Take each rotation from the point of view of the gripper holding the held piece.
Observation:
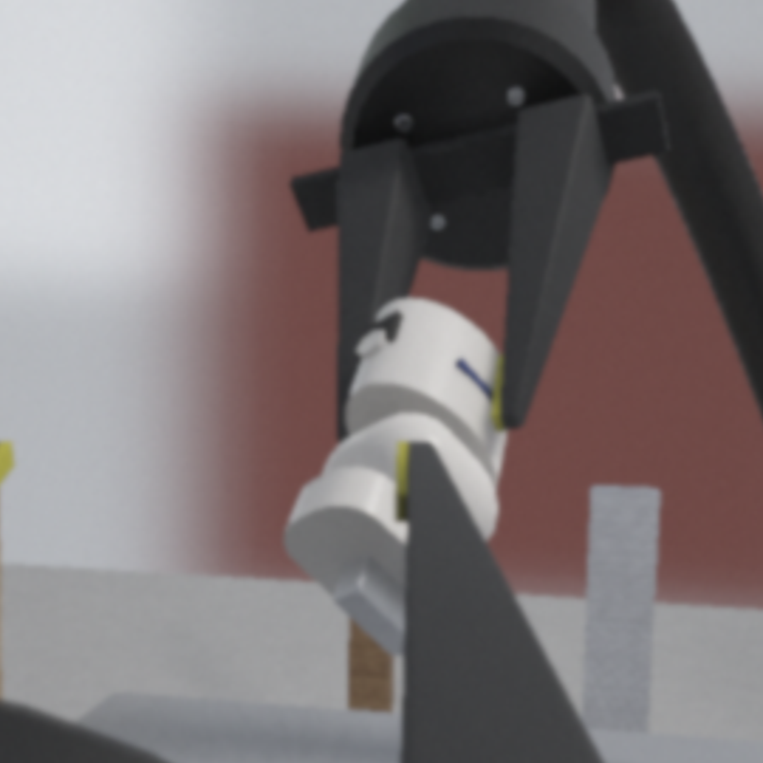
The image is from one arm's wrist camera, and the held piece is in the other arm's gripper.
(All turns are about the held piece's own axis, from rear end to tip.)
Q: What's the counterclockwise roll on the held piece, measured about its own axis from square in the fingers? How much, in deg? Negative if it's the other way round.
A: -21
